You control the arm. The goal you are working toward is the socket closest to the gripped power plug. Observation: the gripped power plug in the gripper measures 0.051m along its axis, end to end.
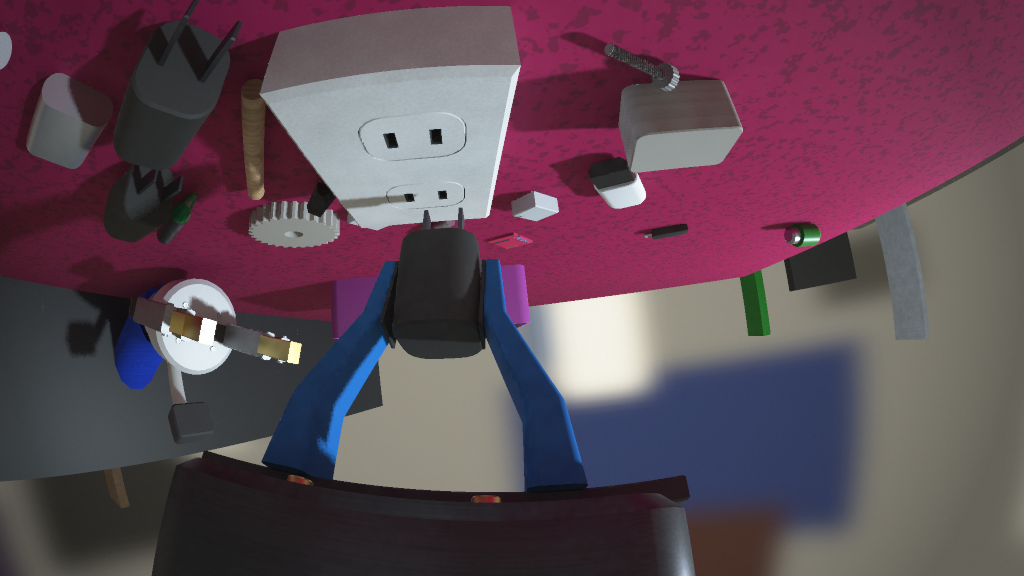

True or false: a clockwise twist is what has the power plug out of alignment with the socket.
False
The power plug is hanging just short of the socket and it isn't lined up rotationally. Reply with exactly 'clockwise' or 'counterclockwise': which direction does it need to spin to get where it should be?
clockwise
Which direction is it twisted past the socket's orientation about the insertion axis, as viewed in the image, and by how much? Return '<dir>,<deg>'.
counterclockwise,6
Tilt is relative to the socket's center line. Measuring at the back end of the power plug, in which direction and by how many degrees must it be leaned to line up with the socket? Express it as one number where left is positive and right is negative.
-5°
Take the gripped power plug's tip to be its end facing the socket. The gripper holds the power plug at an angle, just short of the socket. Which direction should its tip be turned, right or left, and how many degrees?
Left, 5 degrees
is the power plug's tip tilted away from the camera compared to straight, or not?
yes
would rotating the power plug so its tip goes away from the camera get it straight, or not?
no
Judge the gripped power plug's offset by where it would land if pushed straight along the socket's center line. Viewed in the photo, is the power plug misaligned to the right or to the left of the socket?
Right
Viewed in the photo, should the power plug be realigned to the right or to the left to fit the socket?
Left
